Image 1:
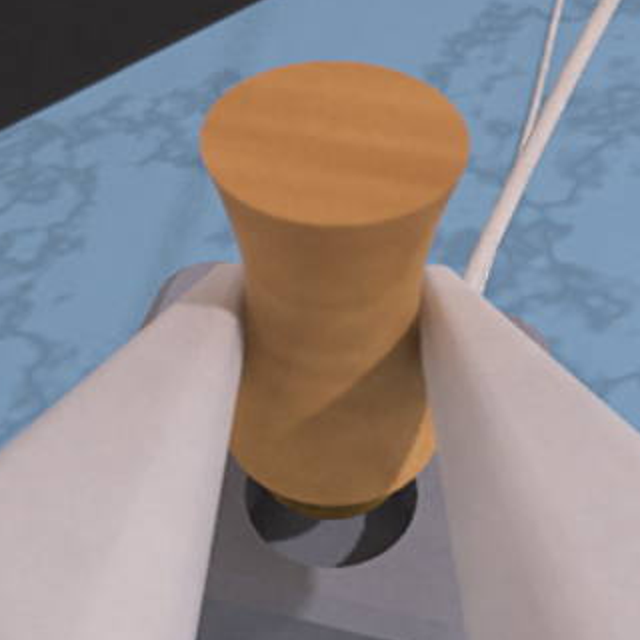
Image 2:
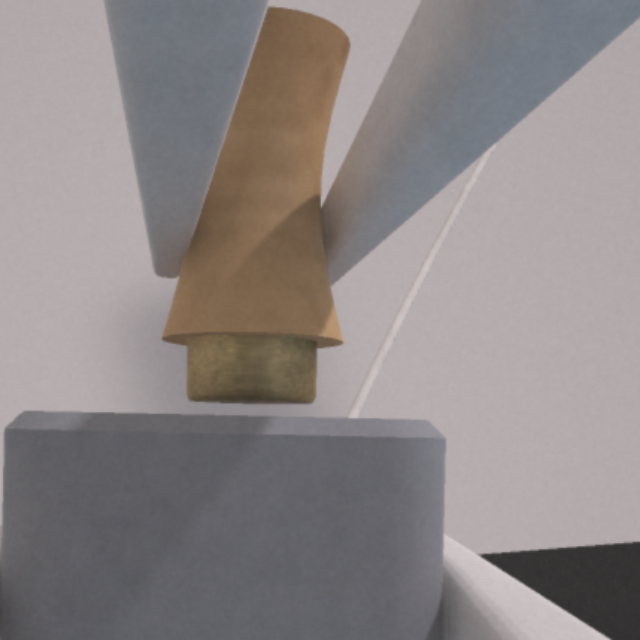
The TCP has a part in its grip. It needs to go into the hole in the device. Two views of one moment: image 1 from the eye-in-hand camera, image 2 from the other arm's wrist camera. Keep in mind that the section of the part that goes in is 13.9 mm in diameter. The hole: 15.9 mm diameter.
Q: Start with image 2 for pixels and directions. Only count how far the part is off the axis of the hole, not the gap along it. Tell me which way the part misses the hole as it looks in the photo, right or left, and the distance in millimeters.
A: Left, 0.6 millimeters

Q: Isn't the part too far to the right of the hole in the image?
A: No

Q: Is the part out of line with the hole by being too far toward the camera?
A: No

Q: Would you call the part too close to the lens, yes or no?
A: No
